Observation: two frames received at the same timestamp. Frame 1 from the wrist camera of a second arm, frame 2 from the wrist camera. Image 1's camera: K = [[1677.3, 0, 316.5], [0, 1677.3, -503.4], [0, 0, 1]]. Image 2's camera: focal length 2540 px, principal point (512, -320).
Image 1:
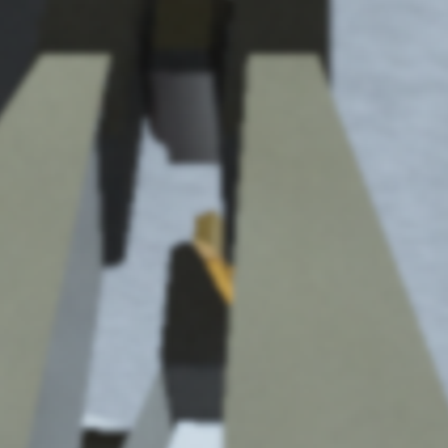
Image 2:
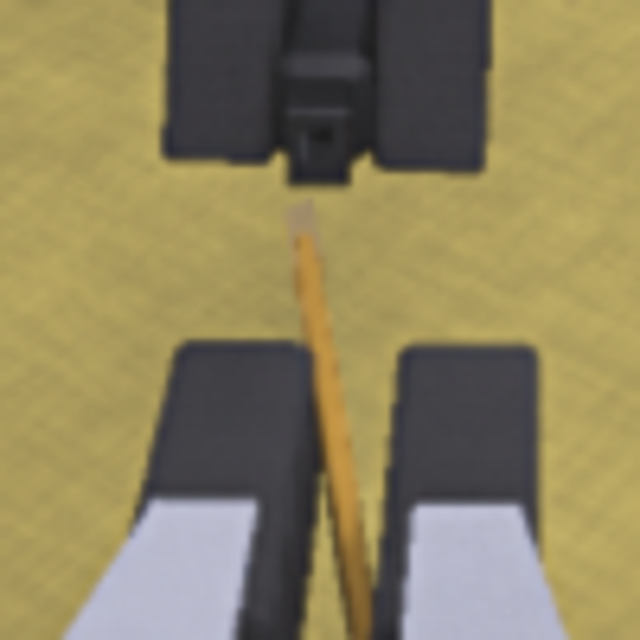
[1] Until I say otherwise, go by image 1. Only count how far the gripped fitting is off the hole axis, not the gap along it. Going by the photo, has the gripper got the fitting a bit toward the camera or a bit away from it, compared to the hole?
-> A bit toward the camera, 2.9 mm.
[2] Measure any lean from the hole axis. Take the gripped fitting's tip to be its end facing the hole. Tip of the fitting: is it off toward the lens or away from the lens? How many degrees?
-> Toward the lens, 3°
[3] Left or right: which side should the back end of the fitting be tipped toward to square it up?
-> Left
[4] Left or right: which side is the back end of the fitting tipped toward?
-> Right
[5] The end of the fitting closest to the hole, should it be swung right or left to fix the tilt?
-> It should be swung right.
